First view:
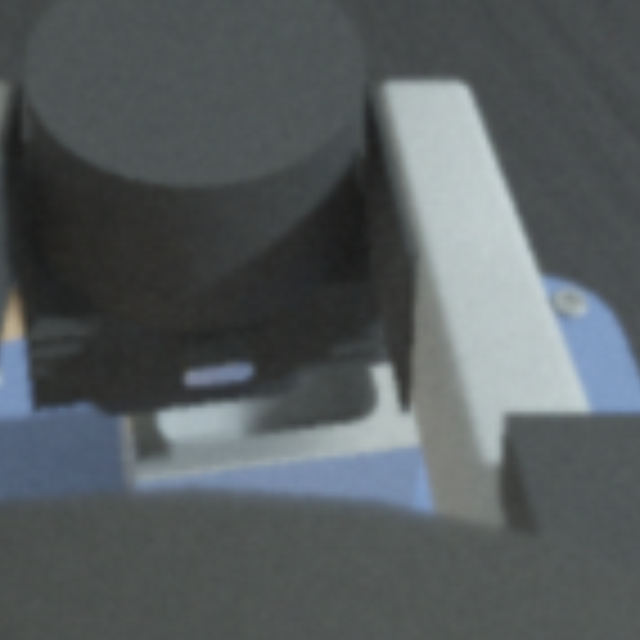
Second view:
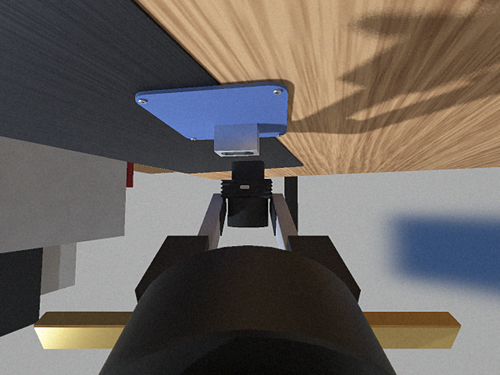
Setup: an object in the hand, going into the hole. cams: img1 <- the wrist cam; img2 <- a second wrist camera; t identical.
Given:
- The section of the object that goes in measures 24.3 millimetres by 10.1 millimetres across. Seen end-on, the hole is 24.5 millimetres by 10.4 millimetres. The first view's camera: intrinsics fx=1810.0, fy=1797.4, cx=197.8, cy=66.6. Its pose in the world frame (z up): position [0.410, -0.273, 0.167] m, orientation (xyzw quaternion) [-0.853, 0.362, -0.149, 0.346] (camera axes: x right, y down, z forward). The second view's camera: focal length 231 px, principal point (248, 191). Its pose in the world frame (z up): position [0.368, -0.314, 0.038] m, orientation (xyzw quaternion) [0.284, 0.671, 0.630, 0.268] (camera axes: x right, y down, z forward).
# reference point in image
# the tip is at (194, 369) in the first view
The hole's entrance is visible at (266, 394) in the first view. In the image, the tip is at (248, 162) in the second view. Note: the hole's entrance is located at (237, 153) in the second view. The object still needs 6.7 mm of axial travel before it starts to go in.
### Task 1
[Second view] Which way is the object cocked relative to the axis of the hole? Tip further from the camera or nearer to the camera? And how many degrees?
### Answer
0°
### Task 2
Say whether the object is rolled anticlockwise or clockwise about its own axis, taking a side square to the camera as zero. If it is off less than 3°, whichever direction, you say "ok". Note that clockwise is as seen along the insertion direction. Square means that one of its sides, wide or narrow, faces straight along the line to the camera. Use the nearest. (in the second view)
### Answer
anticlockwise
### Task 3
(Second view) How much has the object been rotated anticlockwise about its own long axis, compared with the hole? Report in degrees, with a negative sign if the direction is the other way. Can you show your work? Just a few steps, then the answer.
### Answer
Across its tip, its midline runs from (232, 162) to (263, 161)
Matched to the hole, that would run from (232, 162) to (263, 161)
So it's rolled about 0°
Answer: 0
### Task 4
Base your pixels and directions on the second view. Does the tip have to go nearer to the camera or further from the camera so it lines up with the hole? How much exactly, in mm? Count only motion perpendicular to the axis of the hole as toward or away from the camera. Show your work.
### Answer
The second view: tip at (248, 162), hole at (237, 153)
The first view: tip at (194, 369), hole at (266, 394)
Let g be the gap along the axis, d the offset away from the second view's camera, and s the offset to the right in the second view
s ≈ 7.9 mm
In the second view it looks 6.2 mm out along the axis: 0.98 g + 0.22 d - 0.01 s = 6.2
In the first view it looks 2.2 mm out along the axis: 0.56 g + 0.83 d - 0.04 s = 2.2
Solving: g = 6.7 mm, d = -1.5 mm
Answer: 1.5 mm further
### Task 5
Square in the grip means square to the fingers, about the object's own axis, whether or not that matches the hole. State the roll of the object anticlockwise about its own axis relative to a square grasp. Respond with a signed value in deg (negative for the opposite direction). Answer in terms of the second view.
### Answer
9
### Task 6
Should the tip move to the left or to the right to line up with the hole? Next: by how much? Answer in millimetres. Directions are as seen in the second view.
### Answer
7.9 mm left
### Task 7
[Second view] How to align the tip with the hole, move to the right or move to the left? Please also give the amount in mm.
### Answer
7.9 mm left
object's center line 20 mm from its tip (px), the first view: (194, 253)
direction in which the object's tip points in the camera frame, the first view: [0.00, 0.70, 0.72]
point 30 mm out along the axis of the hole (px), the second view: (237, 193)
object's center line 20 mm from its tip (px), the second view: (247, 188)
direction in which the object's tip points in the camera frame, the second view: [0.00, -1.00, 0.06]
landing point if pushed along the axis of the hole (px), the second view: (248, 153)
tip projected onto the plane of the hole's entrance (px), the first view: (194, 404)
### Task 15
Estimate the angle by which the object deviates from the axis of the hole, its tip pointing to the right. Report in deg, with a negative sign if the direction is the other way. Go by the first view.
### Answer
0
